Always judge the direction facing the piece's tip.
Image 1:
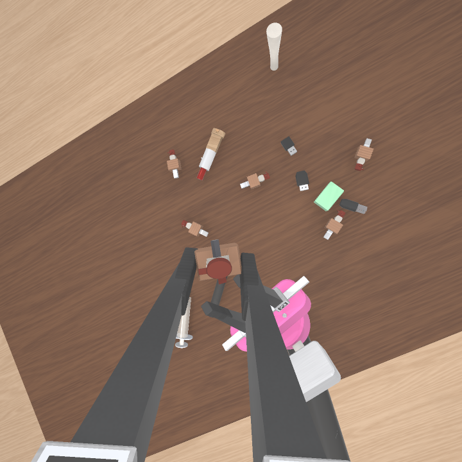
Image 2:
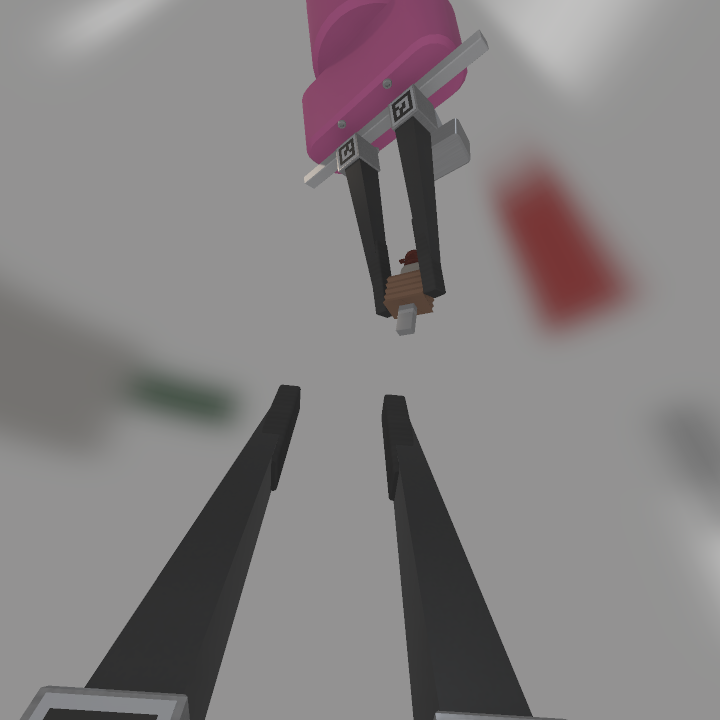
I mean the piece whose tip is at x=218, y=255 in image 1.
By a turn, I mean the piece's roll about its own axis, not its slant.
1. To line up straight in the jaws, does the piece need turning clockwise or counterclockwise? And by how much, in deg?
Counterclockwise, 14°
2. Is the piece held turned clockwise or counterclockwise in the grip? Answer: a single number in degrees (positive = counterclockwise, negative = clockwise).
-14
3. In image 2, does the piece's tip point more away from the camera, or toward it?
Toward
